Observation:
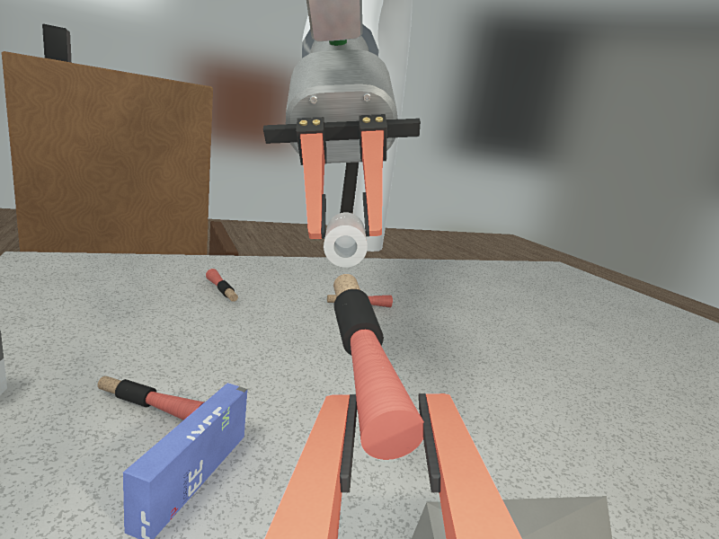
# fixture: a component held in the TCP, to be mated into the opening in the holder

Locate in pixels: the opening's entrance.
(345, 246)
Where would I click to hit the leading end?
(345, 284)
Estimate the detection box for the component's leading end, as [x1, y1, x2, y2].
[333, 273, 356, 294]
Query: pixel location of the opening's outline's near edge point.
(345, 235)
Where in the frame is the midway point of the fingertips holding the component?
(387, 400)
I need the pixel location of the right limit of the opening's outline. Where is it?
(357, 246)
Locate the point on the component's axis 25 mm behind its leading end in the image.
(355, 315)
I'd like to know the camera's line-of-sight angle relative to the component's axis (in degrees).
28
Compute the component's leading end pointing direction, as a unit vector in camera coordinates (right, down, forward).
[-0.17, -0.43, 0.89]
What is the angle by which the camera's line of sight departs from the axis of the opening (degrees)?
16
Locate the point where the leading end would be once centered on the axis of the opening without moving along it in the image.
(345, 267)
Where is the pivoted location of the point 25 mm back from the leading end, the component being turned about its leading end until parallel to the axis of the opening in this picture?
(345, 308)
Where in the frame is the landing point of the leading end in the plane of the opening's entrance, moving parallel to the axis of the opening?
(345, 261)
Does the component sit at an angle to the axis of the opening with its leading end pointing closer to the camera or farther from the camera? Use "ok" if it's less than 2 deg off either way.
closer
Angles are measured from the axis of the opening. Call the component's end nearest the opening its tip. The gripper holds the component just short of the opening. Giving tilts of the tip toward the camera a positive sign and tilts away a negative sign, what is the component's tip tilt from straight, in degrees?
+7°
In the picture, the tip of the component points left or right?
left
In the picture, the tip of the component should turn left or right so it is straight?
right
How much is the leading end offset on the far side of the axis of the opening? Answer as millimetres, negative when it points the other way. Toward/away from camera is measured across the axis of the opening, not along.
7.3
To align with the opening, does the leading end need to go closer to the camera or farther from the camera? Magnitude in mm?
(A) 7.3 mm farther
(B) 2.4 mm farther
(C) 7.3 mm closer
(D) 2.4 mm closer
C
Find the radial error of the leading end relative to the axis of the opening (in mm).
7.3
